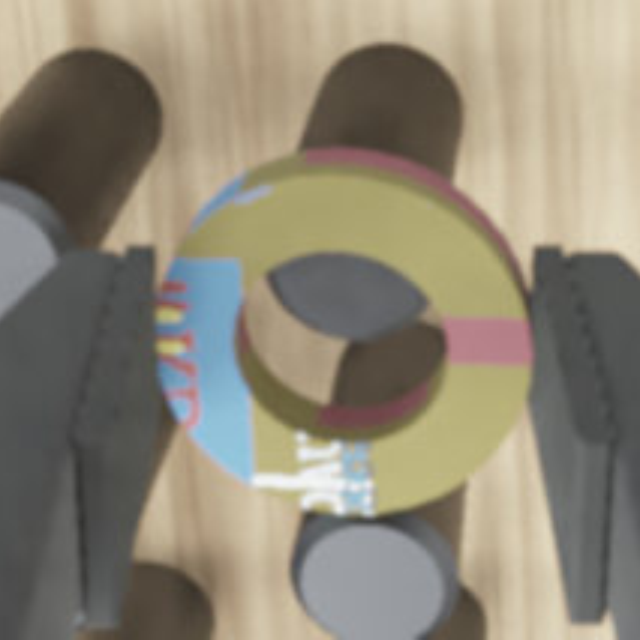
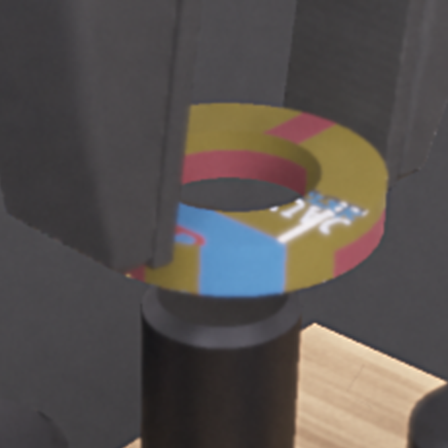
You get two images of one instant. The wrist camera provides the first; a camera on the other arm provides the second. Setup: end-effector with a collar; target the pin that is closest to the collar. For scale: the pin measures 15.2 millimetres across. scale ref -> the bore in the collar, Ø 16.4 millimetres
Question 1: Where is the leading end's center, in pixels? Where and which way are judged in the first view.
(348, 315)
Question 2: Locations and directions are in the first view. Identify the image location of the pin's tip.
(349, 268)
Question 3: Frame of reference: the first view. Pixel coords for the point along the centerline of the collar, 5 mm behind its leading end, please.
(339, 348)
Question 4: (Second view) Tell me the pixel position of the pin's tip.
(222, 292)
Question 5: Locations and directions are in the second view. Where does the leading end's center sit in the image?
(231, 218)
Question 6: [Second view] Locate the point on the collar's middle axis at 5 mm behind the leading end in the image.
(233, 170)
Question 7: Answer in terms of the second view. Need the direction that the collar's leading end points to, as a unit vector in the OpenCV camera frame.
[-0.08, 0.90, 0.42]
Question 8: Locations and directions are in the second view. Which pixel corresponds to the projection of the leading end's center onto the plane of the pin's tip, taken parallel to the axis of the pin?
(229, 288)
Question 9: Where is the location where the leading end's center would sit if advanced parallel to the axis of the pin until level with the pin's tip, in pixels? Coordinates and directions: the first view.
(359, 268)
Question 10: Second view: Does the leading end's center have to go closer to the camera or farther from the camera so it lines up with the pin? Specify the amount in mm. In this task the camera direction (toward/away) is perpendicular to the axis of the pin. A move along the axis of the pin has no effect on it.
0.6 mm closer
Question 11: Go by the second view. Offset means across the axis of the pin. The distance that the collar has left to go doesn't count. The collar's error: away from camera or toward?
Away from the camera.
